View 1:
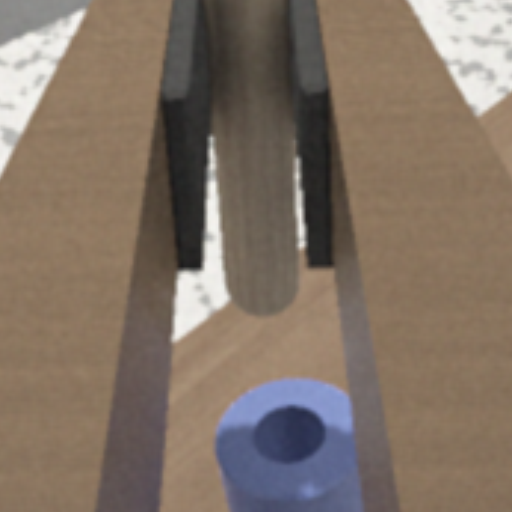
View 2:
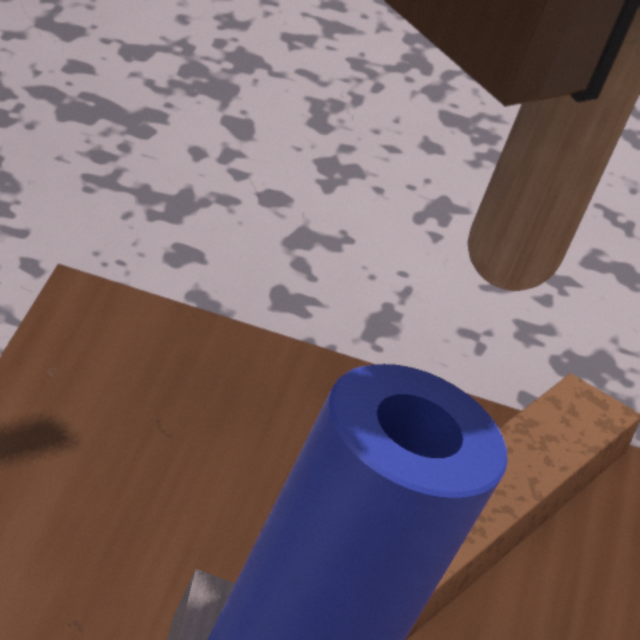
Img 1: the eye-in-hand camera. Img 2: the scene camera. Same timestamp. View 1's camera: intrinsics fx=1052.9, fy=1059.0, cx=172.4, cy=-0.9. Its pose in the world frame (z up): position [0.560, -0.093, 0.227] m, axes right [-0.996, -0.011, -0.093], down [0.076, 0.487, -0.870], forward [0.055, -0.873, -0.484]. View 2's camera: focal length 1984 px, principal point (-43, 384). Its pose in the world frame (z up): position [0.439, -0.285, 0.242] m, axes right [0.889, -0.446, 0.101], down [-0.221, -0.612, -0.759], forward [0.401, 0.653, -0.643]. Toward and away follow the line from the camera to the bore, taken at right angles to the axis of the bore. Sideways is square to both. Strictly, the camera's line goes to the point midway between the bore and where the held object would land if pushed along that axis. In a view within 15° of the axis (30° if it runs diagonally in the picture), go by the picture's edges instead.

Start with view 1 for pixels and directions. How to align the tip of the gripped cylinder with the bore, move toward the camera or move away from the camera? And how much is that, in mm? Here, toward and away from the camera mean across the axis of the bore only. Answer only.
0.1 mm toward
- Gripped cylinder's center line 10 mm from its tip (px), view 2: (537, 194)
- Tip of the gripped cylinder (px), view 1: (263, 307)
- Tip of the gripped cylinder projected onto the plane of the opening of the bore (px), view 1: (289, 433)
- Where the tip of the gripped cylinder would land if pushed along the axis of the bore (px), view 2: (420, 426)
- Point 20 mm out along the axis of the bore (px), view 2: (503, 272)
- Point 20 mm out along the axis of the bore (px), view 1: (262, 303)

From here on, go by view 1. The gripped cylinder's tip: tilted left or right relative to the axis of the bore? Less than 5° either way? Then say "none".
Left

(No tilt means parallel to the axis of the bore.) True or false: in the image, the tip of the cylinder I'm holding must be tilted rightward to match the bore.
True
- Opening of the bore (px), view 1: (289, 433)
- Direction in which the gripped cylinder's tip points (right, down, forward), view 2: [-0.13, 0.70, 0.70]
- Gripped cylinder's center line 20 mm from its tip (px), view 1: (254, 157)
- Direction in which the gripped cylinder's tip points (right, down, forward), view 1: [0.08, 0.91, 0.41]
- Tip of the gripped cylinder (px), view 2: (501, 277)

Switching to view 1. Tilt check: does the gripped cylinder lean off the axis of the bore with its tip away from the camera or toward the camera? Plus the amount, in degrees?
1° away

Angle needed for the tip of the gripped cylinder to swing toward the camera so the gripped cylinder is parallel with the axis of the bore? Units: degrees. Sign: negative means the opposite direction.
1
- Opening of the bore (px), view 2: (419, 425)

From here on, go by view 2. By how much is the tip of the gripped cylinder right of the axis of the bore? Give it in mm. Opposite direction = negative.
0.1
